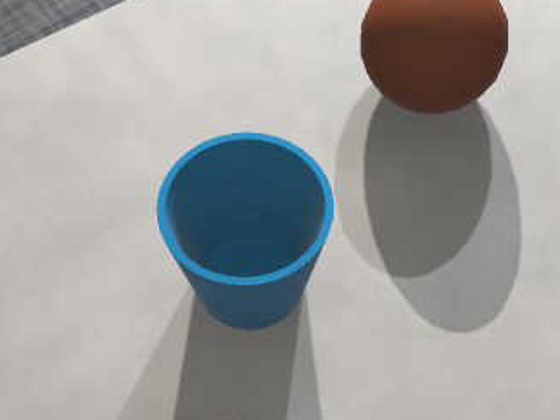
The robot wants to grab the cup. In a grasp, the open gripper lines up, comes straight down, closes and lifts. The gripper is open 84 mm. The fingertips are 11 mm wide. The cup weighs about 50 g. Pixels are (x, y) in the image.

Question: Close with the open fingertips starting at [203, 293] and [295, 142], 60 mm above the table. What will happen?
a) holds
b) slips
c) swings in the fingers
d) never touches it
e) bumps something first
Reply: a
